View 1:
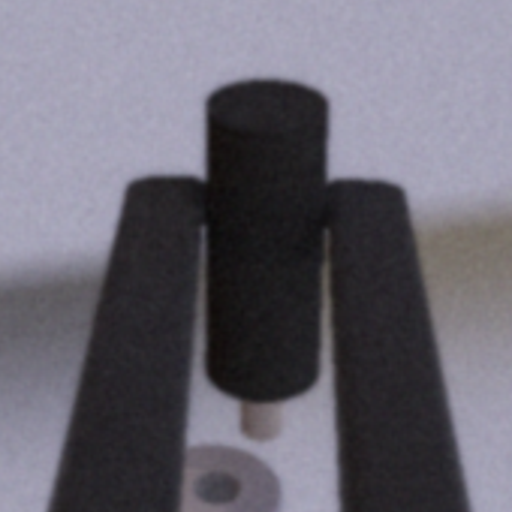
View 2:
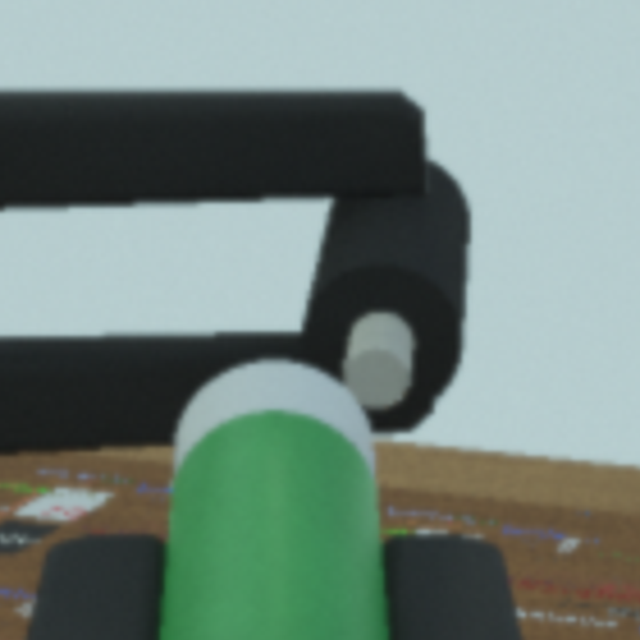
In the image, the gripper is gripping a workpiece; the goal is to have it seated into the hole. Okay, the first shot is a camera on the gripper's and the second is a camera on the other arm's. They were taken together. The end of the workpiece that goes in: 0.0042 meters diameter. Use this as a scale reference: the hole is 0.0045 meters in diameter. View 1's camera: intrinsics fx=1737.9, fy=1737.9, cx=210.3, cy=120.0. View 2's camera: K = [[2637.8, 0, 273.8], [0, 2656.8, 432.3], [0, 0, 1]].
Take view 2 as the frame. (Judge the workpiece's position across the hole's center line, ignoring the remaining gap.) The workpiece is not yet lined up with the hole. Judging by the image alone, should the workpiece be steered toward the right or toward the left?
Toward the left
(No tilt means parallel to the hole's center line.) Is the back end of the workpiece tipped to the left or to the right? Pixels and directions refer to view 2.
right
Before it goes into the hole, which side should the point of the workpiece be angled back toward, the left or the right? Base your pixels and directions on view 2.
It should be angled back toward the right.
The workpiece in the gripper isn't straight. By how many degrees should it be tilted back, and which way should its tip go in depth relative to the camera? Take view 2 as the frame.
4°, tip away from the camera
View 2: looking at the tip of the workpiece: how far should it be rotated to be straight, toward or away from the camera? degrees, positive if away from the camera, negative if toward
+4°
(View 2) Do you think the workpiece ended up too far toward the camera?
Yes
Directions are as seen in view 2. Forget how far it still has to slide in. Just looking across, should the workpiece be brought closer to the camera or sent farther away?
farther away
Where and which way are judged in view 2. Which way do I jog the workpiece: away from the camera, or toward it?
away
